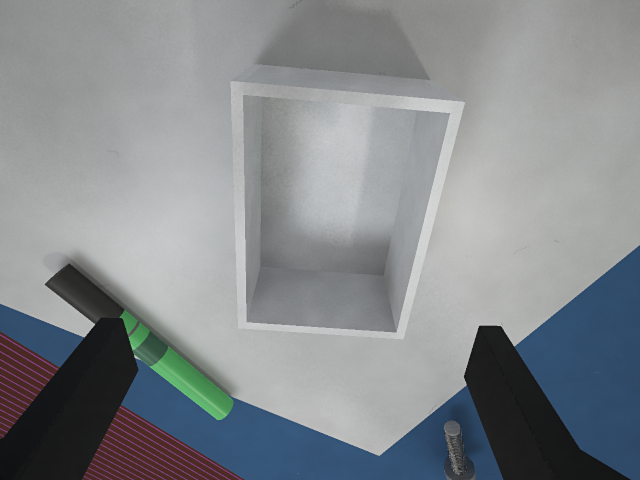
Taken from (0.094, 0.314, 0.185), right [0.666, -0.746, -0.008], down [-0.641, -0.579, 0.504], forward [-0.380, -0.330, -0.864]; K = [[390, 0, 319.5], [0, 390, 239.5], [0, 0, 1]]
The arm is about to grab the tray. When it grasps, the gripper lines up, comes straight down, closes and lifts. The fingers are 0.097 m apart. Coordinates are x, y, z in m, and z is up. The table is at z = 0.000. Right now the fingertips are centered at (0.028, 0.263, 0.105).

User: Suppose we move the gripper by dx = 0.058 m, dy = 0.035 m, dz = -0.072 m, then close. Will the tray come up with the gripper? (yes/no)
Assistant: yes

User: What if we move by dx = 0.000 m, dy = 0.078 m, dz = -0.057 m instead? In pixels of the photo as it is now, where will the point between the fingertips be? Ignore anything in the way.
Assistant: (139, 117)

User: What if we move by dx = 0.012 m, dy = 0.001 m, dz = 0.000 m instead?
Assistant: (326, 322)
